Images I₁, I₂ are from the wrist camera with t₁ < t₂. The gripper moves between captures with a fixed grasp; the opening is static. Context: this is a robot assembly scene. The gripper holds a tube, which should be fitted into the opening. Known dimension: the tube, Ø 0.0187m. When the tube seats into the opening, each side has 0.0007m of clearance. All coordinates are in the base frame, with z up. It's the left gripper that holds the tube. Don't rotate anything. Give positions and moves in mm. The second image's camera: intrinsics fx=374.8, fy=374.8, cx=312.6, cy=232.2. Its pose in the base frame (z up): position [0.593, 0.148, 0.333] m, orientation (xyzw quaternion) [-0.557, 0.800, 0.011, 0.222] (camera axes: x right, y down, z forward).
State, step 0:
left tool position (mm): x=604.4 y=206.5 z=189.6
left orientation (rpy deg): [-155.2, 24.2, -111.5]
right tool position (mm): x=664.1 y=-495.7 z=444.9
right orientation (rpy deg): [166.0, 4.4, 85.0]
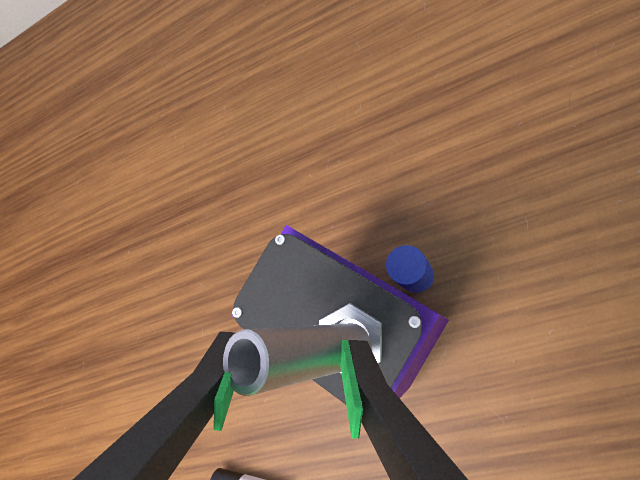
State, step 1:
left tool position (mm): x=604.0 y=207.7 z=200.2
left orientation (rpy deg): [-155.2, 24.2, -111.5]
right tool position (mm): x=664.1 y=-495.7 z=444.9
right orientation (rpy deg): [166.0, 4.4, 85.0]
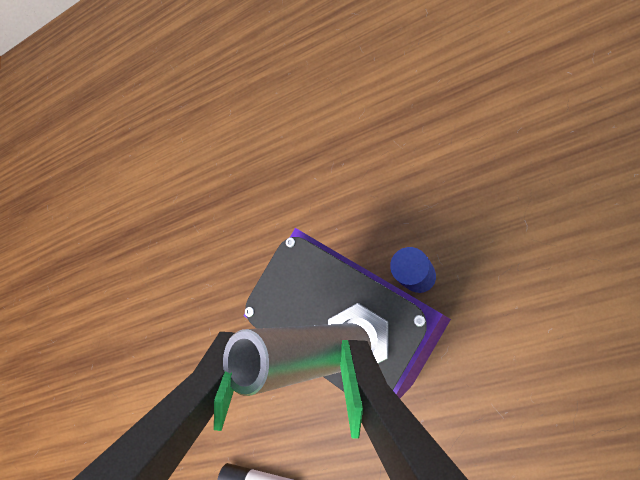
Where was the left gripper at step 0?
x=604.4 y=206.5 z=189.6
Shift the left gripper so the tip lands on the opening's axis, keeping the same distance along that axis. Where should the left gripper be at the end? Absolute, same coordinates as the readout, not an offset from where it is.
x=605.3 y=208.9 z=200.4
